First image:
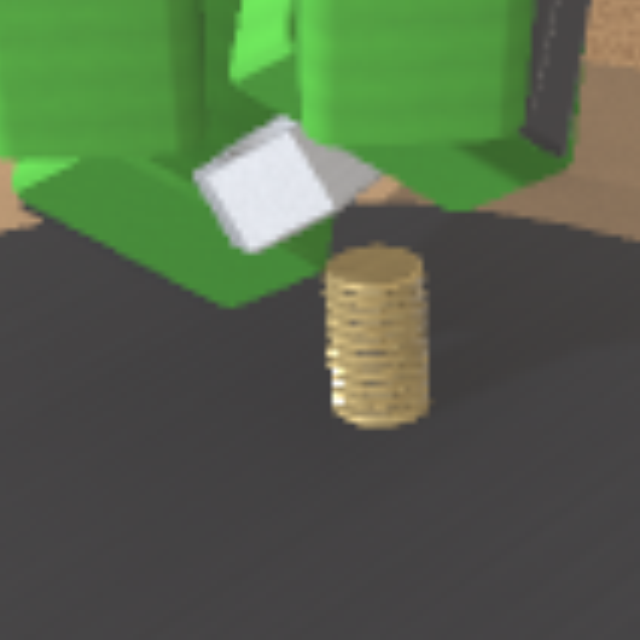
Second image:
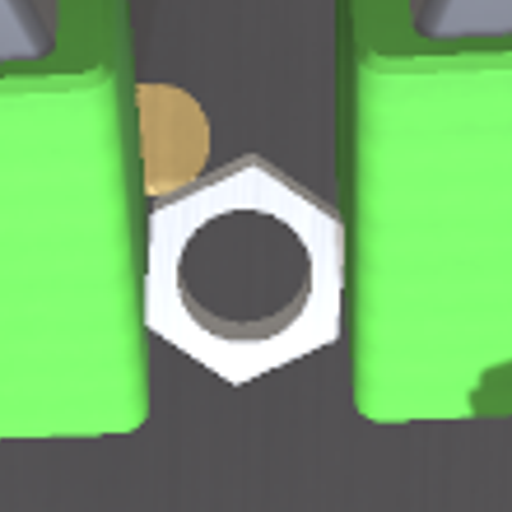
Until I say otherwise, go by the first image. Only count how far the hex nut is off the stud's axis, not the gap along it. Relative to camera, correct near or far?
Far
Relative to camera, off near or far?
Near
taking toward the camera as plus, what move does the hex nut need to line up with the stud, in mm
-5 mm
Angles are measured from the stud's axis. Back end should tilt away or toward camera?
toward
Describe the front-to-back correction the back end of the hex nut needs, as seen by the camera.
Leaning toward the camera
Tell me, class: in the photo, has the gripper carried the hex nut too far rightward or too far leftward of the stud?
It has carried it too far leftward.
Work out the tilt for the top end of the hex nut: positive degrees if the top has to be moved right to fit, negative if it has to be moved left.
+26.8°
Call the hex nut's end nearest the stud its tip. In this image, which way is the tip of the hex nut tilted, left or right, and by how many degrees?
Right, 26.8 degrees
